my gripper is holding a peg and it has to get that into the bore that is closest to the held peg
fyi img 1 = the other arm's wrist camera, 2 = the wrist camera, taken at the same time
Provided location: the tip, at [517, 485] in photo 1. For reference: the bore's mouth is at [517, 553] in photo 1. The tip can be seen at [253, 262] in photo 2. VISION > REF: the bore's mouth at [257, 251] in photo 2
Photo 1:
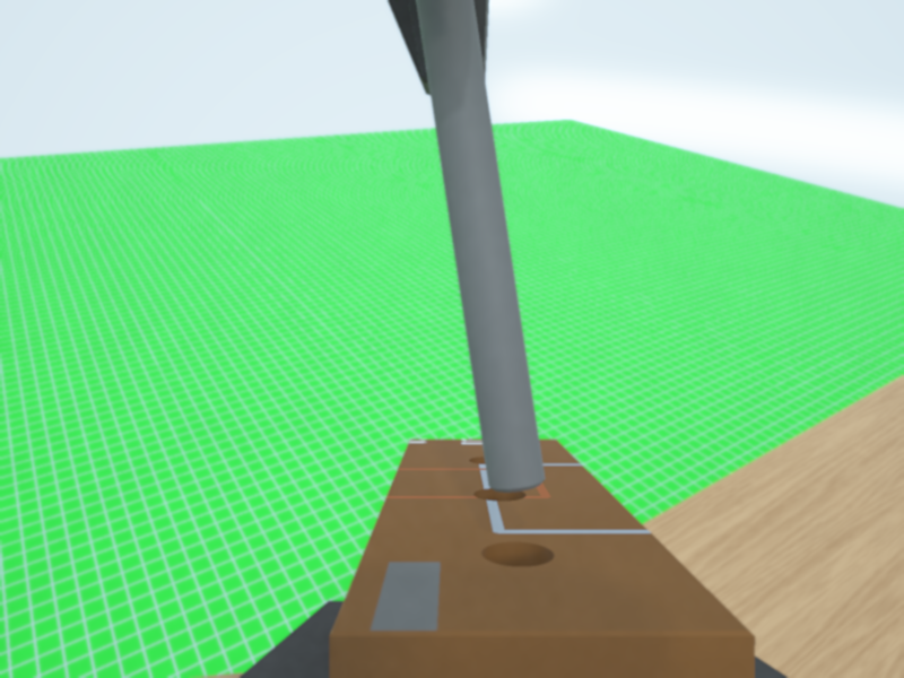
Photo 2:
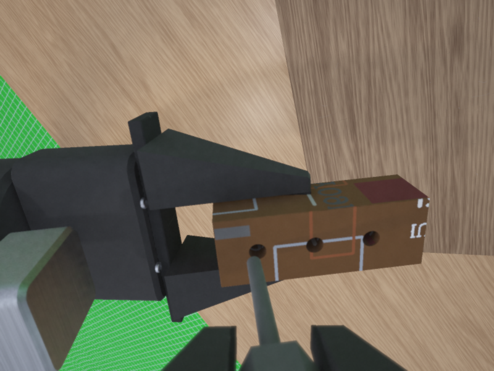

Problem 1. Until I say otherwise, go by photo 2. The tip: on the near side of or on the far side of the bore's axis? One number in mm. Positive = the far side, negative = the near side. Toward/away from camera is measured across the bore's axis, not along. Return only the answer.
-0.4

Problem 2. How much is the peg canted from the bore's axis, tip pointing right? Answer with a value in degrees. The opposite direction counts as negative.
-1

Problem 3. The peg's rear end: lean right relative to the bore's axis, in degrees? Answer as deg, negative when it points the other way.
1

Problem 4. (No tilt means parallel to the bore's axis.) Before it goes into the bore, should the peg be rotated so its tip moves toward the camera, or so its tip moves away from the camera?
It should be rotated so its tip moves toward the camera.
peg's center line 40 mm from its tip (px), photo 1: [455, 70]
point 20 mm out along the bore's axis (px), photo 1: [517, 351]
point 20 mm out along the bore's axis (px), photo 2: [263, 283]
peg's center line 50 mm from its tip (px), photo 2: [272, 356]
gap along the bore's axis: 7.2 mm
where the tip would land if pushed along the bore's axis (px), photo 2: [252, 251]
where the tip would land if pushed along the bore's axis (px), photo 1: [517, 561]
